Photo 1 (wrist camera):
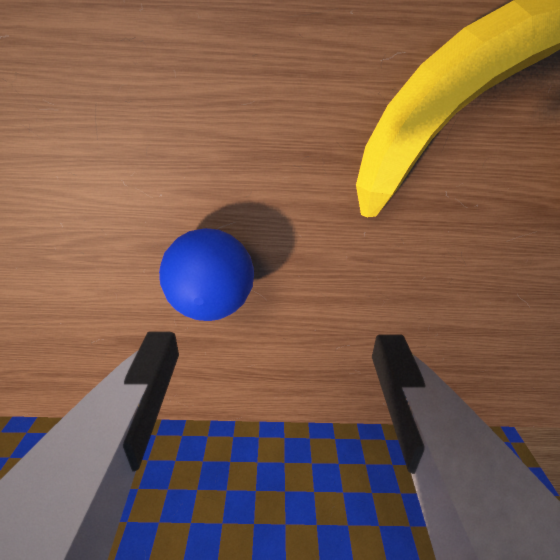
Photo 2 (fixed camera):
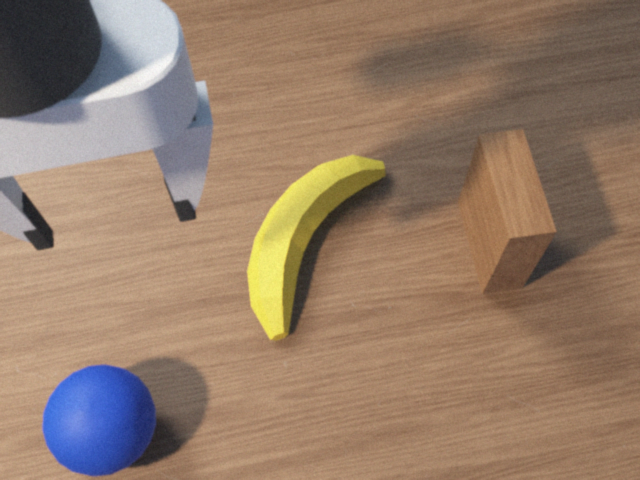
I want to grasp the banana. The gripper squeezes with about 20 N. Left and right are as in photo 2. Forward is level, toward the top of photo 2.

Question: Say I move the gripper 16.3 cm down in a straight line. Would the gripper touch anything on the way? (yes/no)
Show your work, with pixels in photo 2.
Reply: Path of the gripper's tip: [116, 226] to [184, 347]
Height above the table: 14.4 cm to -1.9 cm
After 14.5 cm, a finger hits the table at [223, 321].
Answer: yes
